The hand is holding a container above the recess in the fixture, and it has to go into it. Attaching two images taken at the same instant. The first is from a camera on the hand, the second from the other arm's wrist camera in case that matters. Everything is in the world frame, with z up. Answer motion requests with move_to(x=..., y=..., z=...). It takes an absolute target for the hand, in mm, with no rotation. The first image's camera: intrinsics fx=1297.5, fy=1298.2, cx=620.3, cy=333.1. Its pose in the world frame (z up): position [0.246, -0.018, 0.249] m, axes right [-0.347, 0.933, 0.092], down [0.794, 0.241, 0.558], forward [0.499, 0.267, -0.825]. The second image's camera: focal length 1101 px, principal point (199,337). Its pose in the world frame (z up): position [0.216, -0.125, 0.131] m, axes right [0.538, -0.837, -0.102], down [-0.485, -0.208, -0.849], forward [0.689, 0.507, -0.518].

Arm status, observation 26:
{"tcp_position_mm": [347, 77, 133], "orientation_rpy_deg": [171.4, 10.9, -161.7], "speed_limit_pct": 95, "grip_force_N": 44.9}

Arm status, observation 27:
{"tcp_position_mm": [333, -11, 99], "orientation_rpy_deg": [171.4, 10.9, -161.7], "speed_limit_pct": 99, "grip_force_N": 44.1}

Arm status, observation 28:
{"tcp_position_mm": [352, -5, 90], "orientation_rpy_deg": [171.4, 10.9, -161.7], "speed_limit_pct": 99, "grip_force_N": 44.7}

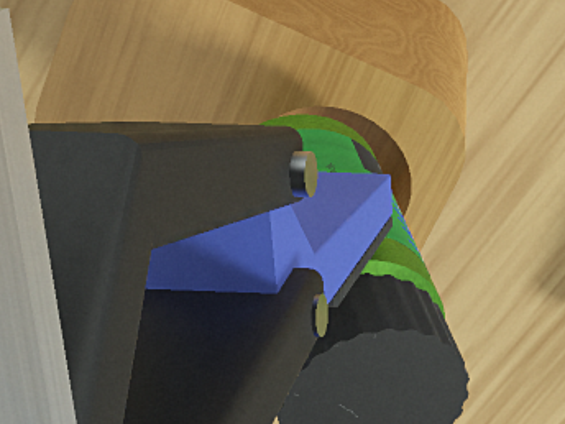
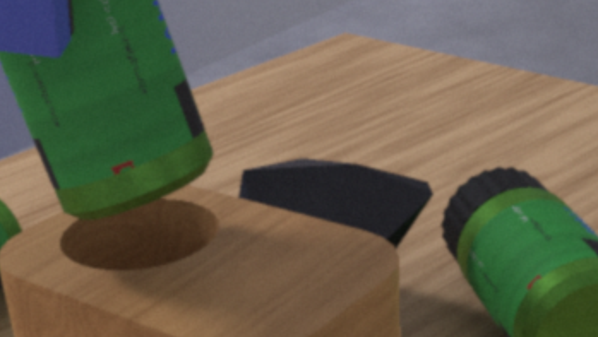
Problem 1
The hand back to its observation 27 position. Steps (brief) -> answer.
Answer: Now at [352, -5, 90]
Move by [-19, -6, 9]
x: 352 - 19 = 333
y: -5 - 6 = -11
z: 90 + 9 = 99
Answer: move_to(x=333, y=-11, z=99)
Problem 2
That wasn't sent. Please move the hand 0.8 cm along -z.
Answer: move_to(x=352, y=-5, z=82)
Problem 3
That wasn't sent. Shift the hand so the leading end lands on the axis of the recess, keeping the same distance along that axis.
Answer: move_to(x=356, y=1, z=90)
